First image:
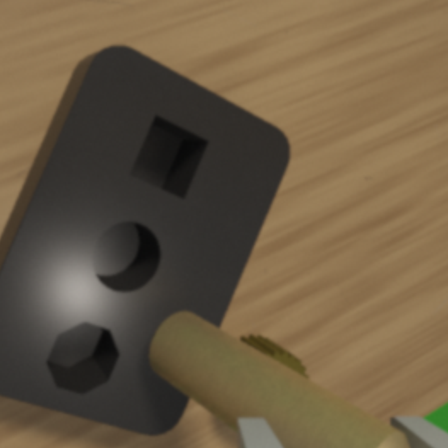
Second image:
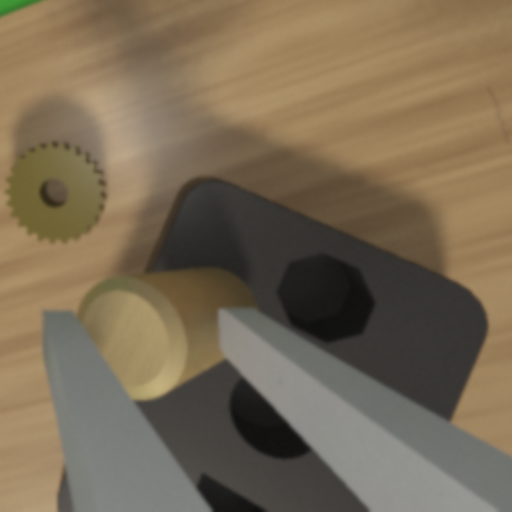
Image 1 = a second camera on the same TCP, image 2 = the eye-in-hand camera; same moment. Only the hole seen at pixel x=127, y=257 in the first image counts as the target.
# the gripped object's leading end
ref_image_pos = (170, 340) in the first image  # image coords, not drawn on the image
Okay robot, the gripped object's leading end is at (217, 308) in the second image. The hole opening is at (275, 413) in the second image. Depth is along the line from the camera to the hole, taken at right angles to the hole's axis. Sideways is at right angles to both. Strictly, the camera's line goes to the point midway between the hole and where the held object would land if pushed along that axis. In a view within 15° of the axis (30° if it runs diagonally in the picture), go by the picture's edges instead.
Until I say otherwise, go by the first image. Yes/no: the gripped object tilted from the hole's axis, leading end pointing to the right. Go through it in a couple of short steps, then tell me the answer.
Leading end at (170, 340)
30 mm back along its center line: (264, 400)
If it were straight, that would be at (228, 394)
The difference has a component of 41.6 px to the right
At about 4.28 px/mm, that's 41.6 / 4.28 = 9.7 mm
Its rear end leans asin(9.7 / 30) = 19° that way, so its leading end points to the left
=> no
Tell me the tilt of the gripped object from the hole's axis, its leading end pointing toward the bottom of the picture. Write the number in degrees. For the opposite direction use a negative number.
-8
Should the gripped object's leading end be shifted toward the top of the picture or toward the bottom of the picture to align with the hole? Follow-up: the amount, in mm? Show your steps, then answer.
Leading end at (170, 340), hole at (127, 257)
Gap along the axis ≈ 3.5 mm
Pushed straight in, it lands at (165, 335)
Its miss has a component of 82.2 px toward the bottom of the picture
Scale that way ≈ 3.81 px/mm
Offset = 82.2 / 3.81 = 21.6 mm
=> up, 21.6 mm
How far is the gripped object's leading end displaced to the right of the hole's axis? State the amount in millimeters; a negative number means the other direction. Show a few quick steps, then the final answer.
Leading end at (170, 340), hole at (127, 257)
Gap along the axis ≈ 3.5 mm
Pushed straight in, it lands at (165, 335)
Its miss has a component of 38.4 px to the right
Scale that way ≈ 3.7 px/mm
Offset = 38.4 / 3.7 = 10.4 mm
=> +10.4
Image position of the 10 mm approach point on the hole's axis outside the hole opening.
(141, 267)
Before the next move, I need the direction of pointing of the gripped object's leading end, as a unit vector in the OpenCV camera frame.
[-0.61, -0.22, 0.76]
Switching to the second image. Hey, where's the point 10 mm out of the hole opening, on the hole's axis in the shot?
(286, 433)
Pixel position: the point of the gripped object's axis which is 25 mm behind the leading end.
(185, 318)
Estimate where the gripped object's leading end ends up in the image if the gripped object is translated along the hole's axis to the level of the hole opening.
(215, 304)
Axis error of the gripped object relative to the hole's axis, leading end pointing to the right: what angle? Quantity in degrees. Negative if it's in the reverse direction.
+14
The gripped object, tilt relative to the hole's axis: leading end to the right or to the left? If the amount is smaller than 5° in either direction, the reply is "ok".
right
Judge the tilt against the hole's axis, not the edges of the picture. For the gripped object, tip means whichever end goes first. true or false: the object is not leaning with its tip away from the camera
false
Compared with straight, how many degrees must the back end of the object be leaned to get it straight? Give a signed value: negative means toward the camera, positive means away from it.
+15°
